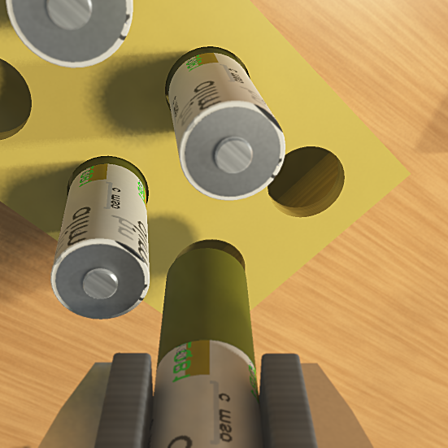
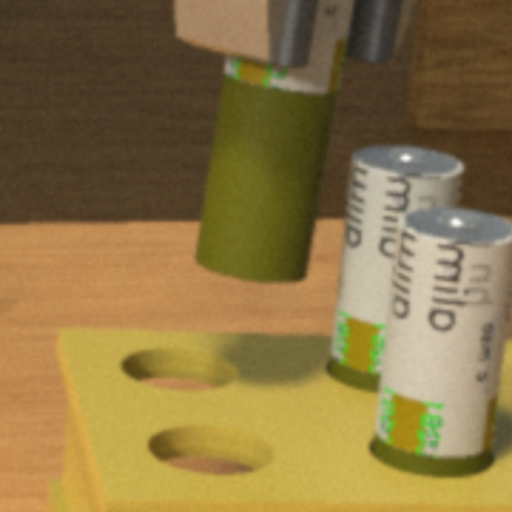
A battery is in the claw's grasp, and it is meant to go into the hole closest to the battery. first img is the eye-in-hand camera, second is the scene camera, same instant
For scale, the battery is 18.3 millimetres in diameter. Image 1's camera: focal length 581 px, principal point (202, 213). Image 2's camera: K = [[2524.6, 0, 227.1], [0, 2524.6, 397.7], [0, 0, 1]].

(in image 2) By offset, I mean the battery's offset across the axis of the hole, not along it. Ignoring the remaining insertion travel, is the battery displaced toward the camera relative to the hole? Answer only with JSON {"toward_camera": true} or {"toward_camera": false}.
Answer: {"toward_camera": true}
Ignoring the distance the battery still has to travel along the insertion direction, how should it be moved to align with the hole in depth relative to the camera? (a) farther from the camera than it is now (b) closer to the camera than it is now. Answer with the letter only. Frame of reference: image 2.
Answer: a
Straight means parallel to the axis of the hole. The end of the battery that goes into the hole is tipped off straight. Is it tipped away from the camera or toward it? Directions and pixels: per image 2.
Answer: toward
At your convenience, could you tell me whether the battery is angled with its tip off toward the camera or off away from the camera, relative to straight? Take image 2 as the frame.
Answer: Toward
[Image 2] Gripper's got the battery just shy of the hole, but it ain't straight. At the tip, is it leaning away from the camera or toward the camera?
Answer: Toward
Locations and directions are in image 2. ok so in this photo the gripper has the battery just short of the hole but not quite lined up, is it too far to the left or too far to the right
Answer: too far to the right
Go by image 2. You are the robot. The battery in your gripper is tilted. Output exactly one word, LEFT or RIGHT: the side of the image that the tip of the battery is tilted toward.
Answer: LEFT
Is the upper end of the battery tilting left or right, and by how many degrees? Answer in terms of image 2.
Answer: Right, 4 degrees
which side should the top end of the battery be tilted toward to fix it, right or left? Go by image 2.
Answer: left
